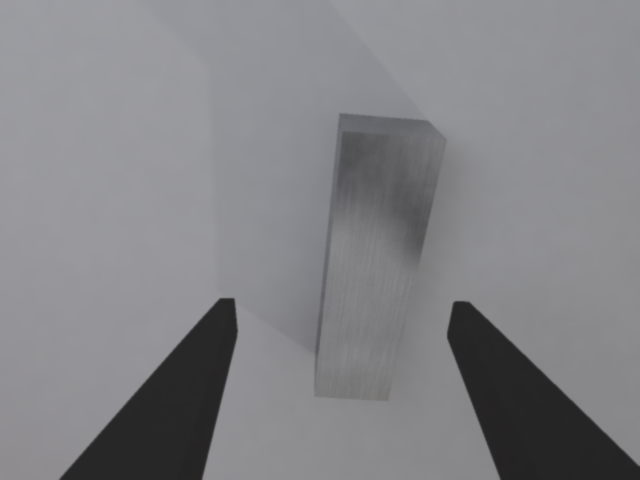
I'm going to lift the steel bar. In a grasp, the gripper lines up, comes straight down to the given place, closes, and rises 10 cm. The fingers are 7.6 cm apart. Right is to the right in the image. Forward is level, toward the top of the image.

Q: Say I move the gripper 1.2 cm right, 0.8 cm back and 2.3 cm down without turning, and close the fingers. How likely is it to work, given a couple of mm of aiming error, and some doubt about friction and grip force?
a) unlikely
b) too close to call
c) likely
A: b

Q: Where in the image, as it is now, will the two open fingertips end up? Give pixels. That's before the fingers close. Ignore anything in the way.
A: (276, 294) and (460, 297)

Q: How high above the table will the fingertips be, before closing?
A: 2.8 cm

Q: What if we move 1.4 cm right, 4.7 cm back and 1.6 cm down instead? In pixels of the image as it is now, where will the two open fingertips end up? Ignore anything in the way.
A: (285, 377) and (457, 379)
